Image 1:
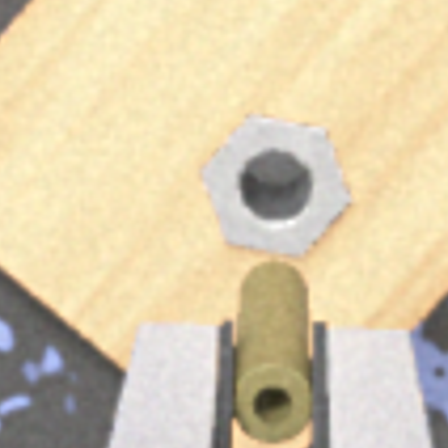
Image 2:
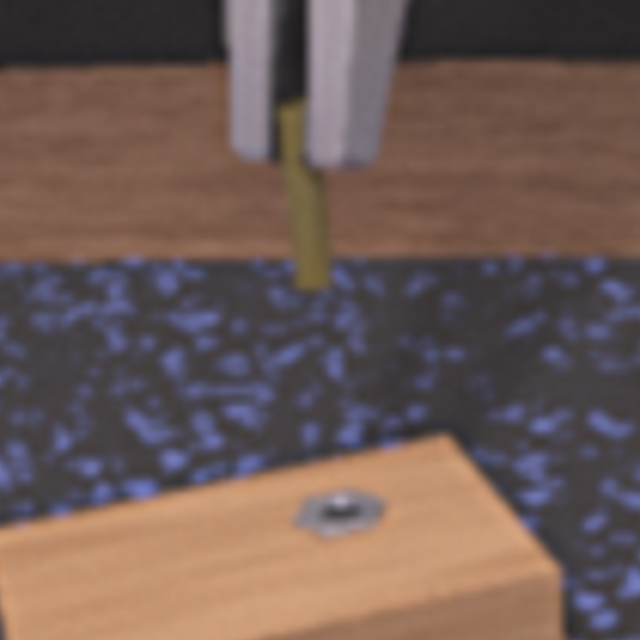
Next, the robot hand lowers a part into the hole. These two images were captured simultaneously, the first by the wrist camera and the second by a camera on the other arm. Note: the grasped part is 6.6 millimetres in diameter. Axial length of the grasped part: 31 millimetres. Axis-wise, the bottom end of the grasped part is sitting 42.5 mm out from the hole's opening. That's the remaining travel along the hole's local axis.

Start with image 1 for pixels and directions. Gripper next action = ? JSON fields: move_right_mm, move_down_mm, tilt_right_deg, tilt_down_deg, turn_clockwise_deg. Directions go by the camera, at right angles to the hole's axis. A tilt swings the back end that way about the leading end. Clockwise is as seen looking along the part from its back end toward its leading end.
{"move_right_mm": -0.1, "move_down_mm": 0.0, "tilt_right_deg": 0, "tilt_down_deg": 0, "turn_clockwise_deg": 0}
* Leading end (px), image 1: (274, 294)
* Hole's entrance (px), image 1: (275, 188)
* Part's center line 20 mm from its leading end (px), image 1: (273, 362)
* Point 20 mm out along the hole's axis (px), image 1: (274, 233)
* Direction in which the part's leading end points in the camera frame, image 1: [0.01, -0.15, 0.99]
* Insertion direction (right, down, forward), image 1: [0.02, -0.14, 0.99]
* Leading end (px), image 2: (315, 283)
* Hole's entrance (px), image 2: (339, 509)
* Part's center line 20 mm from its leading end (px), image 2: (303, 169)
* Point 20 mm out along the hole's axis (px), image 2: (328, 406)
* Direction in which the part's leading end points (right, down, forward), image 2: [0.08, 0.91, 0.41]
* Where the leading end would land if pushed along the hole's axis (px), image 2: (338, 509)
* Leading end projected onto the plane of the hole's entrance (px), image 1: (276, 188)
